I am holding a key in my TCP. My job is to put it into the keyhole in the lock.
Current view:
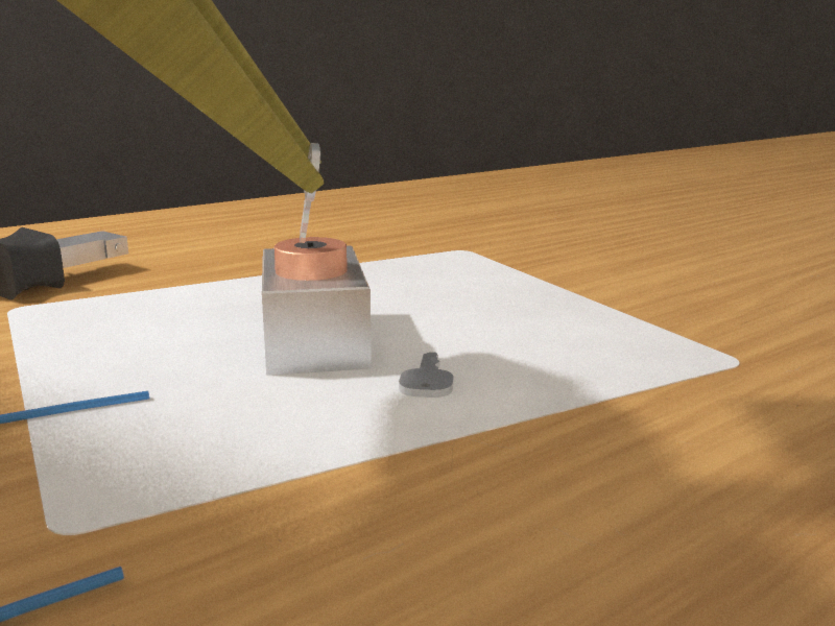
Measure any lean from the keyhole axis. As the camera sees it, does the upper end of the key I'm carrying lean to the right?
Yes
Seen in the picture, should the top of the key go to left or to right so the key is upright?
left
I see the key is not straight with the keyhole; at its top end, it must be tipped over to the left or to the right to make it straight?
It must be tipped to the left.
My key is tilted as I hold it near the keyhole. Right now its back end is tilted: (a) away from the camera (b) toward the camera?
b
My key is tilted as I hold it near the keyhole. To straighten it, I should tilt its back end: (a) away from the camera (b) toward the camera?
a
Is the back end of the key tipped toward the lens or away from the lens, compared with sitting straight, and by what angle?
Toward the lens, 12°
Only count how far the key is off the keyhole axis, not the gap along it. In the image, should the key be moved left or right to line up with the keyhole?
Right
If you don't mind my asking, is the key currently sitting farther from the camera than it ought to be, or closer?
closer
